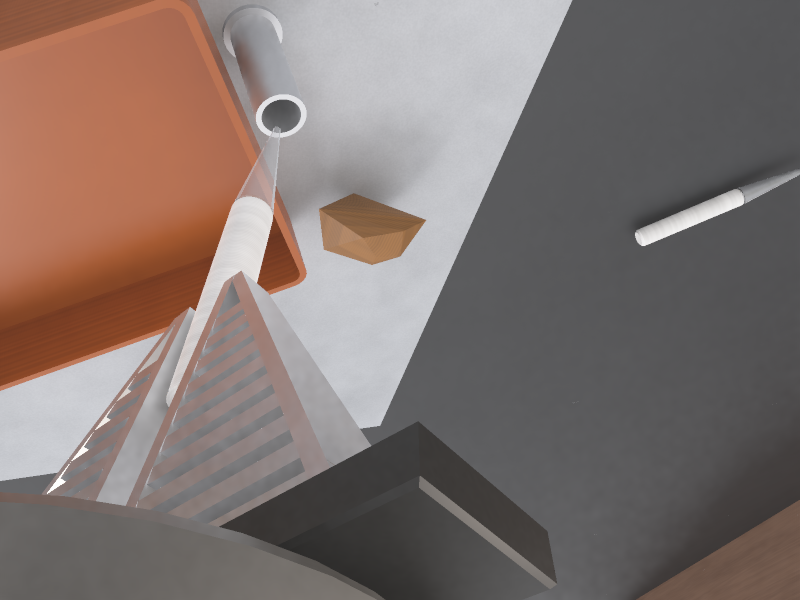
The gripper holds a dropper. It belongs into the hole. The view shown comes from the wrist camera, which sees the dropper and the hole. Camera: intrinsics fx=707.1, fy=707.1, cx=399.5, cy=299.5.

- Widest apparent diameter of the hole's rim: 40 px
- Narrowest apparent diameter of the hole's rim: 33 px

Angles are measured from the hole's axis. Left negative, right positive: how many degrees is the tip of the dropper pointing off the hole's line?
15°
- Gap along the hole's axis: 9.1 mm

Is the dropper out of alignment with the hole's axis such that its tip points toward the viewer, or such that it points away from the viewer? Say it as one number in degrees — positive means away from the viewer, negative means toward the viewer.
16

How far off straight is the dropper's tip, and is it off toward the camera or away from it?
16°, away from the camera

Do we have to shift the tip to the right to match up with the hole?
Yes

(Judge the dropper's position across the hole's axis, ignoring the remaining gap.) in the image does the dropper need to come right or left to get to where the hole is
right
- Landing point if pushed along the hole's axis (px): [270, 108]
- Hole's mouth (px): [281, 116]

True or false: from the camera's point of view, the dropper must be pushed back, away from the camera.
True

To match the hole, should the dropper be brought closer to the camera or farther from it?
Farther
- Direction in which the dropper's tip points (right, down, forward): [0.00, -0.63, 0.78]
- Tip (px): [277, 129]
